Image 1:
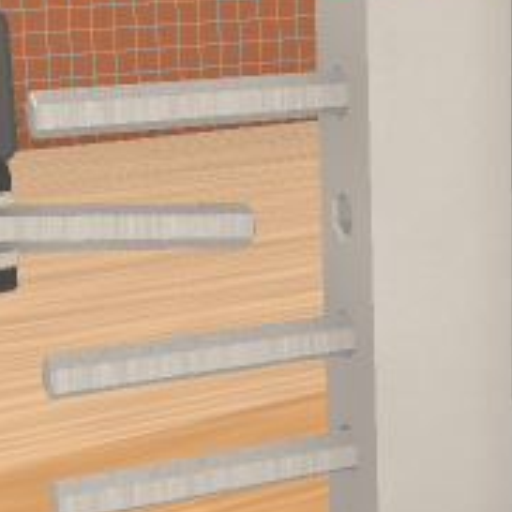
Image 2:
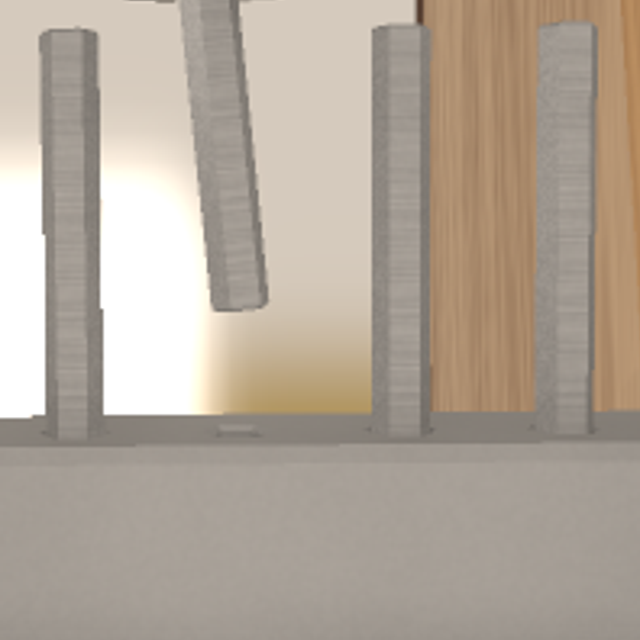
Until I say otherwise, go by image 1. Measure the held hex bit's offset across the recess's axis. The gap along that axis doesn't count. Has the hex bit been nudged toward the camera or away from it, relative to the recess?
Away from it
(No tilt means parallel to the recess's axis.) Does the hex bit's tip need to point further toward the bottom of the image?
No
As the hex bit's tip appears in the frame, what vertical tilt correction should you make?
Tip tilted up
